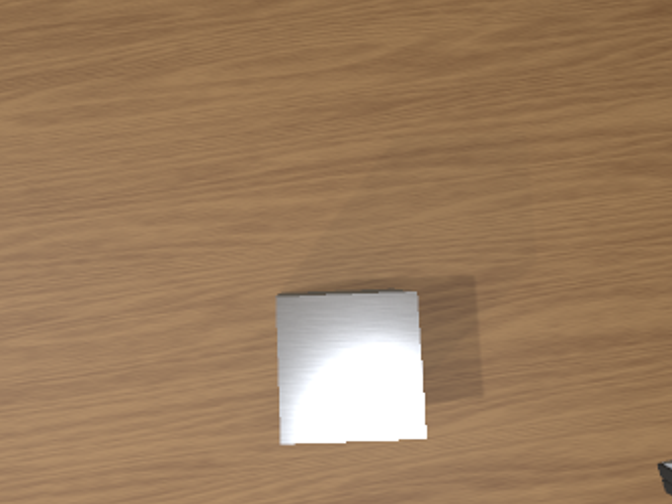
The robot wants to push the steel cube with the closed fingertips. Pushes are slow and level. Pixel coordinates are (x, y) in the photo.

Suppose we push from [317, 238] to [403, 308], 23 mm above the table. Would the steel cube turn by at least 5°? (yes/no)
yes
